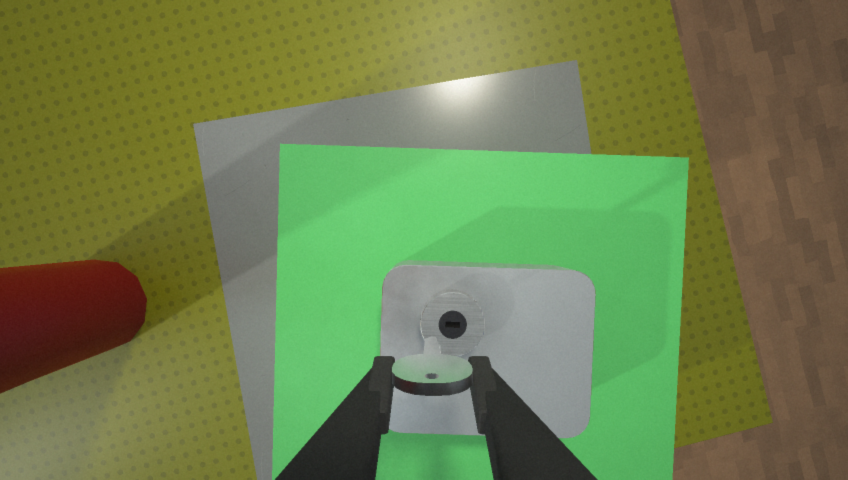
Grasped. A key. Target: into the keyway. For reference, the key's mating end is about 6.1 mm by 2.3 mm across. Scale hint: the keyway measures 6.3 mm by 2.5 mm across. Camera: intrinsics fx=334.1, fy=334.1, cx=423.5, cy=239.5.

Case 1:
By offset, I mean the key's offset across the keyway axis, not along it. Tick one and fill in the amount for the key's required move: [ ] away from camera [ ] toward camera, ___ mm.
Toward camera, 1.2 mm
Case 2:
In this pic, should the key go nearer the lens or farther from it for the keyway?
Nearer
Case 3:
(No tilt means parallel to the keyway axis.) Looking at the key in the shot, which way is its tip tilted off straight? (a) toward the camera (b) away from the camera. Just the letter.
b
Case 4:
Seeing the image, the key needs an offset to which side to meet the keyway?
The right
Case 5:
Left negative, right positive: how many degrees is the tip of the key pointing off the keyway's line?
1.6°
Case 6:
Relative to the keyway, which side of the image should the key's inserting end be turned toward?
Left
